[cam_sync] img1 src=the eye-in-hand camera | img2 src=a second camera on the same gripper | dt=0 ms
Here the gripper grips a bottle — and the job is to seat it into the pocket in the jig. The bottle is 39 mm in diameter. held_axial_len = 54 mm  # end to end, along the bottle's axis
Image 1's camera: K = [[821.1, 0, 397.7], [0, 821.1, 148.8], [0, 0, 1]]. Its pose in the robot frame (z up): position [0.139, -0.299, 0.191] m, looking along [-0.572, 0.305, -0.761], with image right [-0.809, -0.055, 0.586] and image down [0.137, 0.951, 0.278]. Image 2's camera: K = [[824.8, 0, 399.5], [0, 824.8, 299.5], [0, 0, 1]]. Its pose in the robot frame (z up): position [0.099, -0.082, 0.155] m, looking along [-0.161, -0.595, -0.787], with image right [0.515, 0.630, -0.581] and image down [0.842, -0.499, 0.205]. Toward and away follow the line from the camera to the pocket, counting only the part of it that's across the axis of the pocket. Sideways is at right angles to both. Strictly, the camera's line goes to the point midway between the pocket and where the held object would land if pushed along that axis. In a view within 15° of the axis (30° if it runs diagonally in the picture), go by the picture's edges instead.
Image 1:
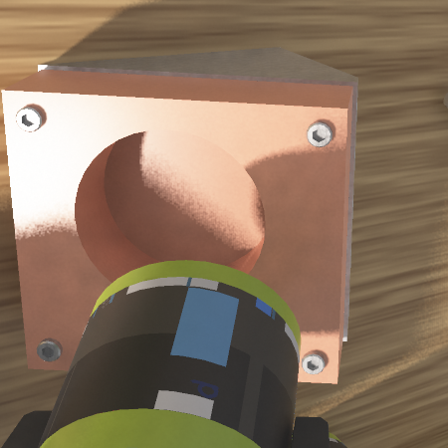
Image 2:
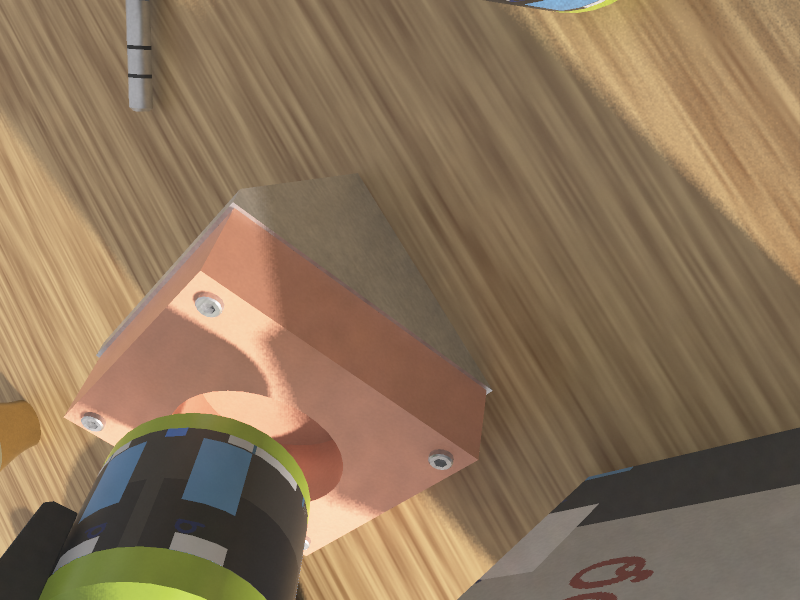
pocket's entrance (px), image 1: [170, 220]
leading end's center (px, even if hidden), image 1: [198, 331]
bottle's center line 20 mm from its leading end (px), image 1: [177, 418]
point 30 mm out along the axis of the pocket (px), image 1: [124, 287]
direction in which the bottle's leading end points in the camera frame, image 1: [-0.02, -0.55, 0.83]
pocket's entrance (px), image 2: [255, 451]
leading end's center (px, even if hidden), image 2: [209, 489]
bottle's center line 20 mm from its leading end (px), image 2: [182, 570]
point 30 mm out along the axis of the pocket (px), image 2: [210, 573]
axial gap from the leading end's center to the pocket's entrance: 22 mm
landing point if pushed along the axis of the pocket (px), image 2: [244, 402]
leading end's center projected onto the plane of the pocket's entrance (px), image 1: [222, 278]
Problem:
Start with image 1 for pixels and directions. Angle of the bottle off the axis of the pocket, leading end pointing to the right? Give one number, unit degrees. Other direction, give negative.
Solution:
-9
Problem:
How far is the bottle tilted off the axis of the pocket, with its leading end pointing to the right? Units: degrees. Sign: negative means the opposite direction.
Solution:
-9
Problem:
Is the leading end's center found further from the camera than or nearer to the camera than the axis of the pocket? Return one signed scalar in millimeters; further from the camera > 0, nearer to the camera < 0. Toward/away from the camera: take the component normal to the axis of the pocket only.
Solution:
6
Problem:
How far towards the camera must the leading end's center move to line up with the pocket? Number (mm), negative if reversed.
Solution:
6
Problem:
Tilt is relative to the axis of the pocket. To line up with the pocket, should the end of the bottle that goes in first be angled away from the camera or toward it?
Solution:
away
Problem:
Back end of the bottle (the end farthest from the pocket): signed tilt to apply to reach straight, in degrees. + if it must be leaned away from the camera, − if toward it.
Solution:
-13°
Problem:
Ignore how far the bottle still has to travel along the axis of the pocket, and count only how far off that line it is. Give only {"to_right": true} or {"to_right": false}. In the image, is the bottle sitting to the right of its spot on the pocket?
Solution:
{"to_right": true}
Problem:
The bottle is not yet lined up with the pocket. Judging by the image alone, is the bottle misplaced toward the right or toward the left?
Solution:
Toward the right
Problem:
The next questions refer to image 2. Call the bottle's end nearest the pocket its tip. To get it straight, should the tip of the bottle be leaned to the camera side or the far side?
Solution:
Lean it 16° to the camera side.
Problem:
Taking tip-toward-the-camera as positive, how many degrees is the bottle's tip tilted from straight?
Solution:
-16 degrees
